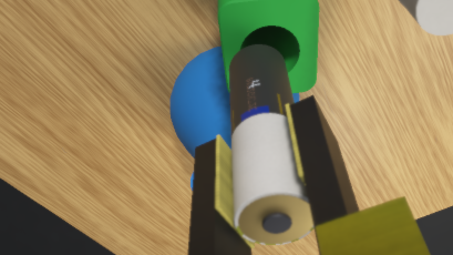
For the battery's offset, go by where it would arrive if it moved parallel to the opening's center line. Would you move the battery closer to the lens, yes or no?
Yes
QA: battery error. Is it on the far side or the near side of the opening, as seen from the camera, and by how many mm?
Far side, 1.1 mm
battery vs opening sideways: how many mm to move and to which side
5.4 mm, right
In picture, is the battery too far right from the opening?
No
